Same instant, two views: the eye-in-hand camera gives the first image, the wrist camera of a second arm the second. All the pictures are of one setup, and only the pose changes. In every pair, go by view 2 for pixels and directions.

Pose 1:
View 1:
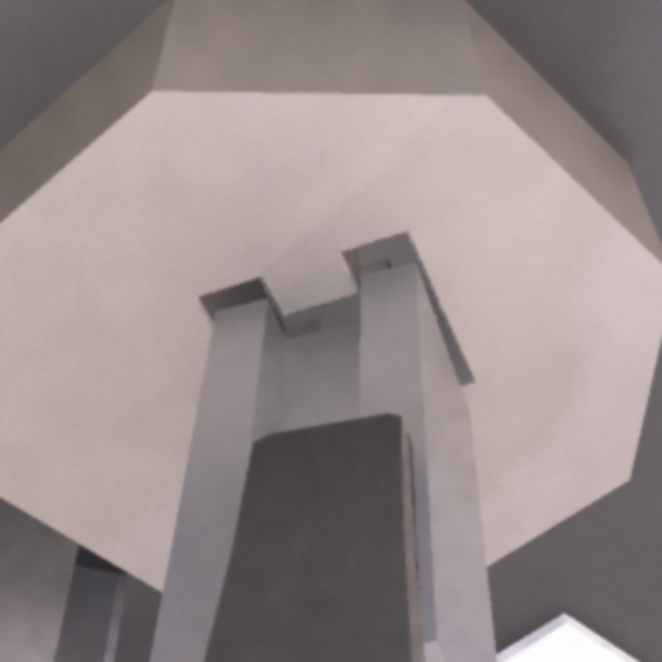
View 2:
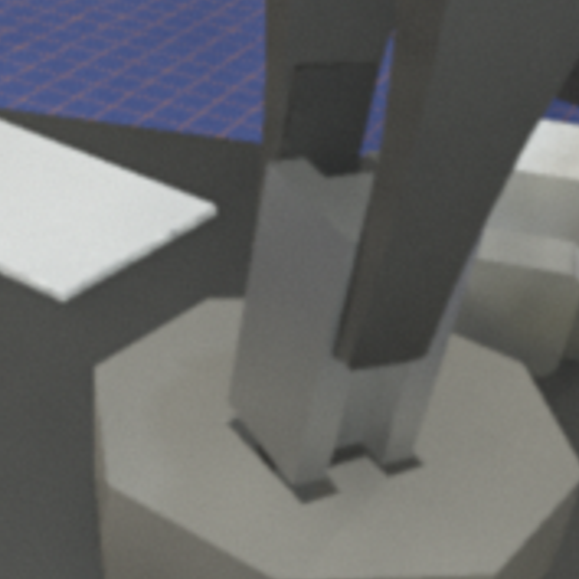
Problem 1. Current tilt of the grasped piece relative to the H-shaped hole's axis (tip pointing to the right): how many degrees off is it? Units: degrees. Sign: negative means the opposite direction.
-3

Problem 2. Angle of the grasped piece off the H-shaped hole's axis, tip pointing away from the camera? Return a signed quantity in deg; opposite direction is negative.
1

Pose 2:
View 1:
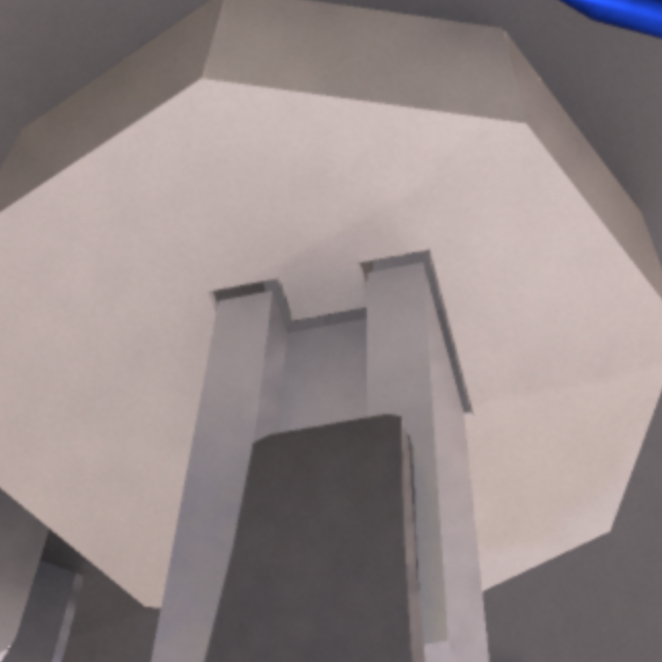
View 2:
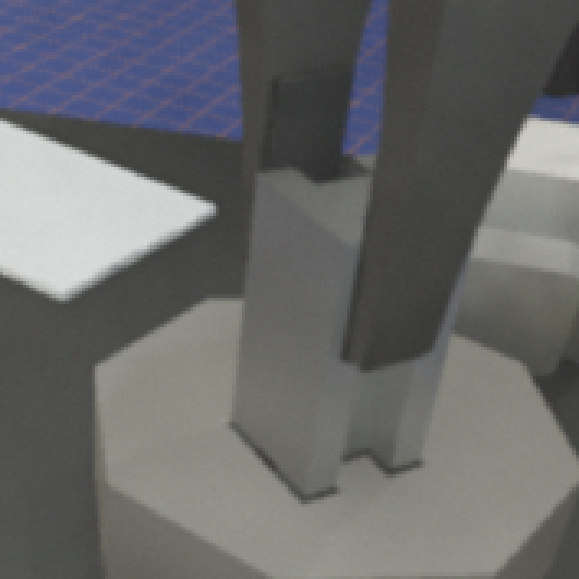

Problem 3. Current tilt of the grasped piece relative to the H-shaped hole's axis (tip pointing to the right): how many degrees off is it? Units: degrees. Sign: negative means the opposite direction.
0

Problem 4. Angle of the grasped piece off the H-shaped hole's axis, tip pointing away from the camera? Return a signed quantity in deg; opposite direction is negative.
0

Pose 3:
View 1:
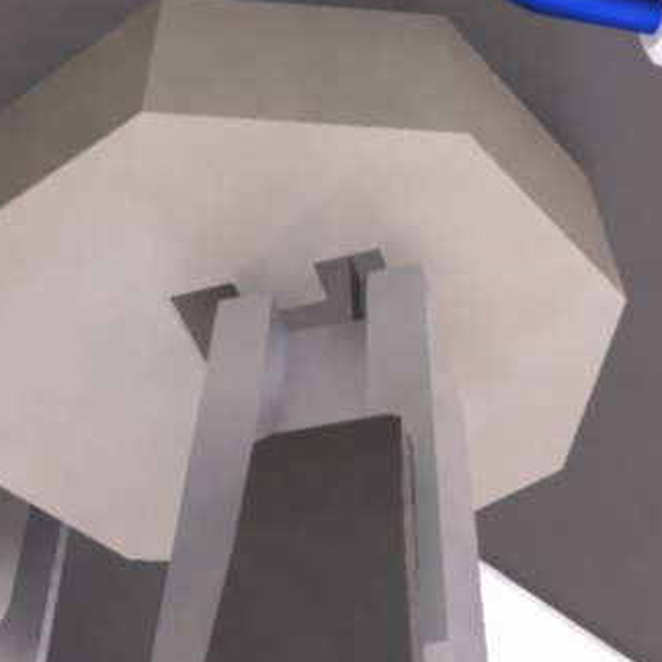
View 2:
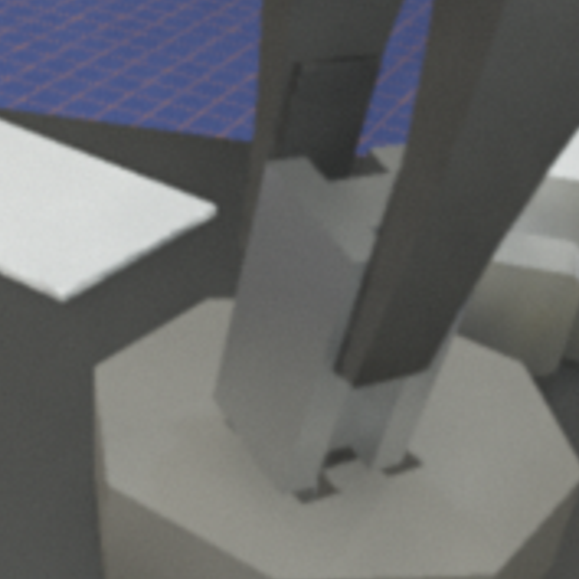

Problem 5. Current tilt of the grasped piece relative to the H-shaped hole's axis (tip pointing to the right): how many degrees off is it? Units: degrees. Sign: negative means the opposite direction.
-7

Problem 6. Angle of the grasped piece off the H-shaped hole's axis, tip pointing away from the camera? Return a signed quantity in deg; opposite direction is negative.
6

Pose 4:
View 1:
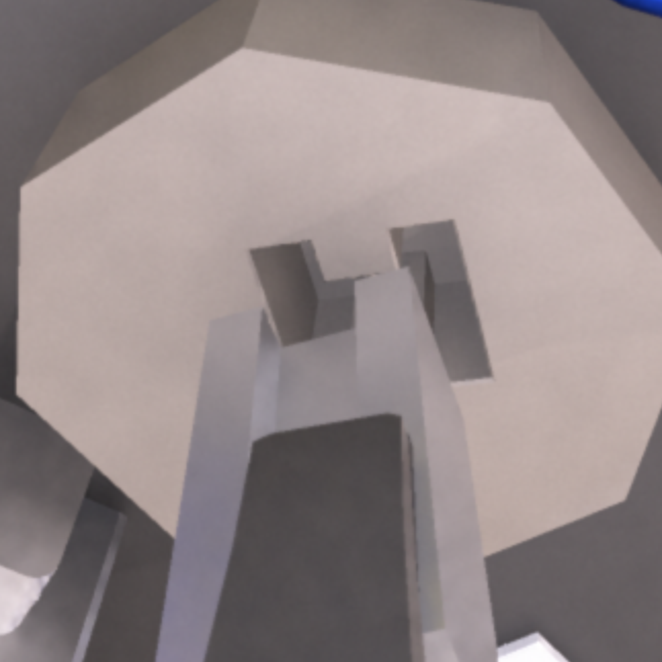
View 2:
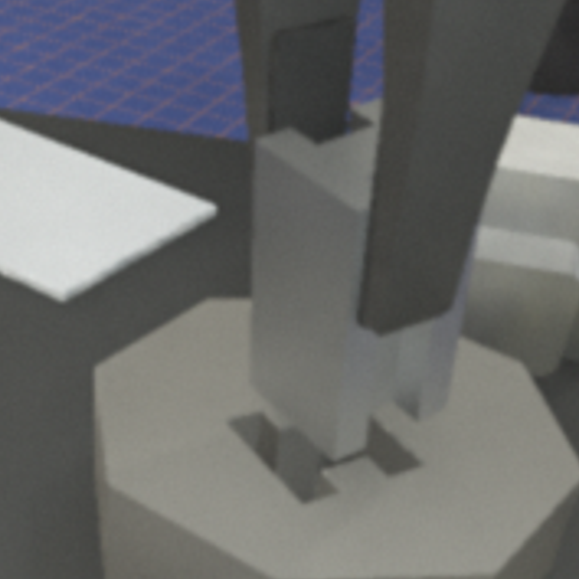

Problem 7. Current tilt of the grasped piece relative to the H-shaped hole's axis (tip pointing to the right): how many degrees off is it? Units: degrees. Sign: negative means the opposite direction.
4

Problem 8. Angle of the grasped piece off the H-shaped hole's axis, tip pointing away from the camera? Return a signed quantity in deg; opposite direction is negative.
5

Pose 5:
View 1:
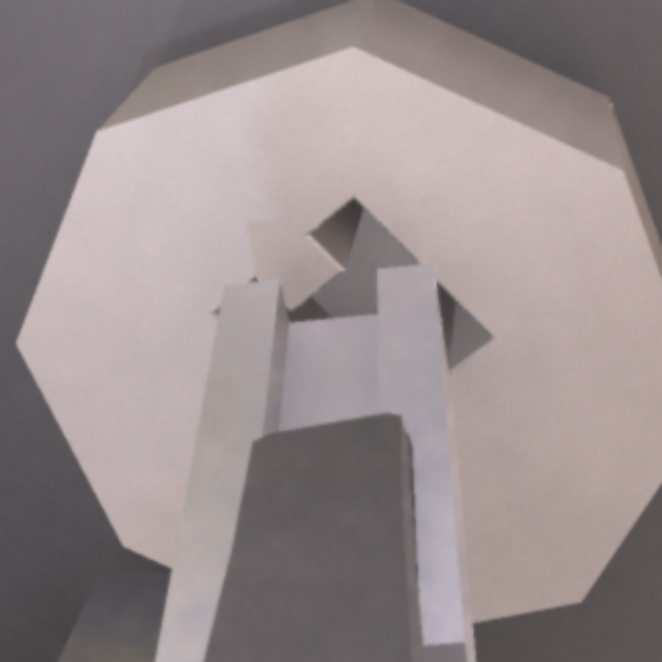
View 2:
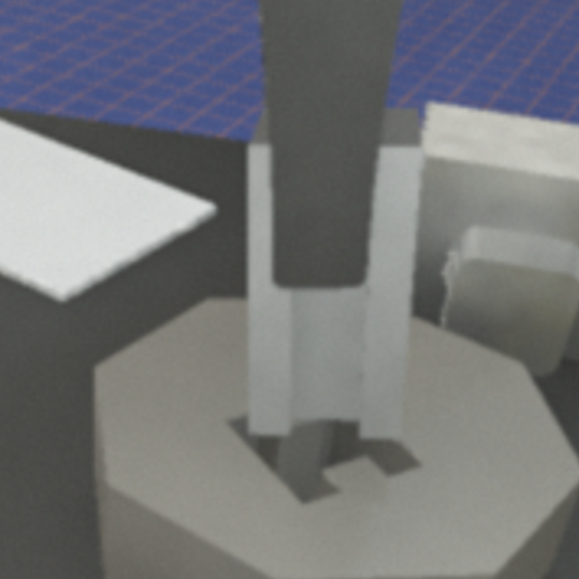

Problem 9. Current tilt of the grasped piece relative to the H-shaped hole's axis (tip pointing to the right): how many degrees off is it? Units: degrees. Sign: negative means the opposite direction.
7

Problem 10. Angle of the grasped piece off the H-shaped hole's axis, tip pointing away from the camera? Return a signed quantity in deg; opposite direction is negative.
-9
